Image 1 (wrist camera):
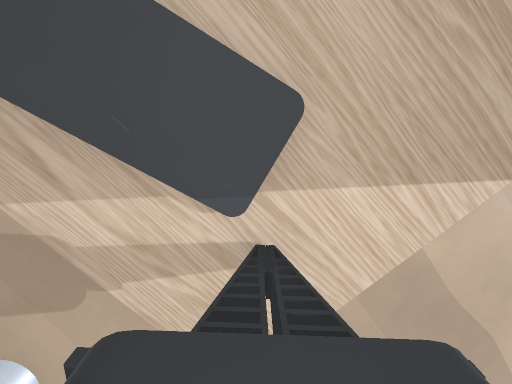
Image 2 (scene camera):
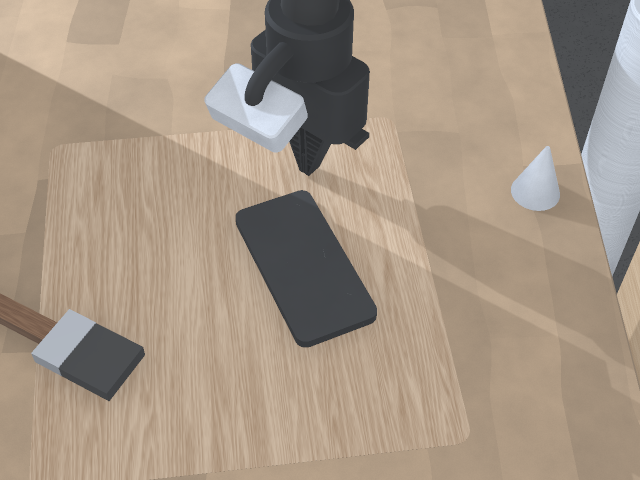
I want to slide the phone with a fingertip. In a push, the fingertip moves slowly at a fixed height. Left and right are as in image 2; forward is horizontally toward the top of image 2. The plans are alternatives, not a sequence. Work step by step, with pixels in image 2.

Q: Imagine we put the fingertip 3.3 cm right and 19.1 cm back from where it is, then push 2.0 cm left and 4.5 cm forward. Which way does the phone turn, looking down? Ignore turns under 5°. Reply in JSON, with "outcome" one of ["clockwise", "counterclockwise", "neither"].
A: Center of mass: (303, 264)
Path: (350, 350) to (324, 302)
The line of the push goes through the center of mass.
That leaves almost no lever to turn it.
Answer: {"outcome": "neither"}

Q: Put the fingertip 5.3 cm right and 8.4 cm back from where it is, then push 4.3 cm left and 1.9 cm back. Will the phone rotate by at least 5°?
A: Center of mass: (303, 264)
Path: (370, 241) to (320, 259)
Looking along the push, its line passes 0.1 cm left of the center of mass.
That leaves almost no lever to turn it.
Answer: No
